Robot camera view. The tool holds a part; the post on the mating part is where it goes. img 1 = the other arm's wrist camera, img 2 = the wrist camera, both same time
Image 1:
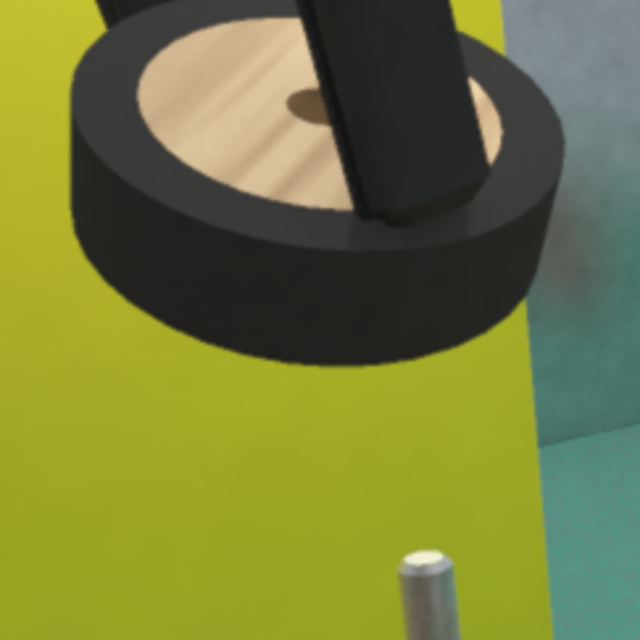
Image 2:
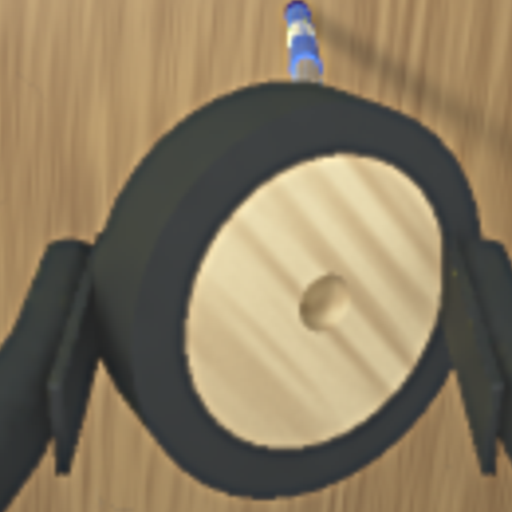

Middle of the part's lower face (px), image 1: [307, 225]
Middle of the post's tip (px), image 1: [423, 557]
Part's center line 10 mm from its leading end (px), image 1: [318, 138]
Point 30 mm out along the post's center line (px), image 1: [392, 276]
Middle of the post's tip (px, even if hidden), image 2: [318, 147]
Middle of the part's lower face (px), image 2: [268, 262]
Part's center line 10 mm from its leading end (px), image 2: [309, 292]
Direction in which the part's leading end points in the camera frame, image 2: [-0.50, -0.15, 0.85]
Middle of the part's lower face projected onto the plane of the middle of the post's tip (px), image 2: [269, 176]
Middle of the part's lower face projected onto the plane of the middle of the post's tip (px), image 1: [349, 552]

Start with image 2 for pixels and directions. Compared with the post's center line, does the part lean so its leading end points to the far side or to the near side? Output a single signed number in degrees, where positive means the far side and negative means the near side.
-3

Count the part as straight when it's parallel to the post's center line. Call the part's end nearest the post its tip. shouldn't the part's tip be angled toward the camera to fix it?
no

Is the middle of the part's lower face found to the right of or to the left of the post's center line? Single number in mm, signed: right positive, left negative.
-8.2

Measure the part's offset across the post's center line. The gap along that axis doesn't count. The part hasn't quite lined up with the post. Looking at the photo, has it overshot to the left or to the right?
It has overshot to the left.

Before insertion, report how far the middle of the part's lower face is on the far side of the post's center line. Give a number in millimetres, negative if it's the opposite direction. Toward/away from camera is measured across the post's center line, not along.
4.4

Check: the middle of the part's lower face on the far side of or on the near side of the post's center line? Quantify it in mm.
Far side, 4.4 mm

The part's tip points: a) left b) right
a

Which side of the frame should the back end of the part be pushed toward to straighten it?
Left
